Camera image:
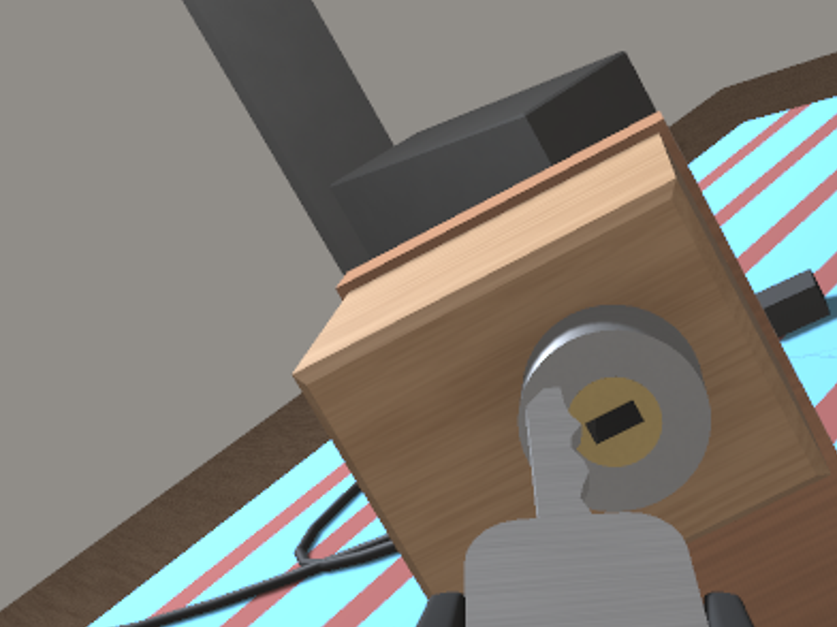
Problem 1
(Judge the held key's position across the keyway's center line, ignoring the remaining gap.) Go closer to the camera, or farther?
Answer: Farther.

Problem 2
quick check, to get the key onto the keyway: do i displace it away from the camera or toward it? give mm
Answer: away from the camera, 8.9 mm

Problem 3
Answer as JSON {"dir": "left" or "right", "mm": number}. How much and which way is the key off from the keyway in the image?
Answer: {"dir": "left", "mm": 7.6}

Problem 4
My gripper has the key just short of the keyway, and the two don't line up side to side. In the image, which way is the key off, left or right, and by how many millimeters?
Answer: Left, 7.6 mm

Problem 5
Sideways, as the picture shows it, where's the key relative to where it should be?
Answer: Too far left

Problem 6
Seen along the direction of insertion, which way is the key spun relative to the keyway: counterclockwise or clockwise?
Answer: It's spun clockwise.

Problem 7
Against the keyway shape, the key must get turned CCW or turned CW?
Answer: CCW

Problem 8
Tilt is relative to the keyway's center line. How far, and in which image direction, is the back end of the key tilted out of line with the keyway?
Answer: 7° to the right

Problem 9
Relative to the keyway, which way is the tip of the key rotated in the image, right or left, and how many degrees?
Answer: Left, 7 degrees

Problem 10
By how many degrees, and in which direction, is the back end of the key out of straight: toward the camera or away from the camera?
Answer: 15°, away from the camera

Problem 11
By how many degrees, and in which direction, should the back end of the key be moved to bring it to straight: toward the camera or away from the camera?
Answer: 15°, toward the camera
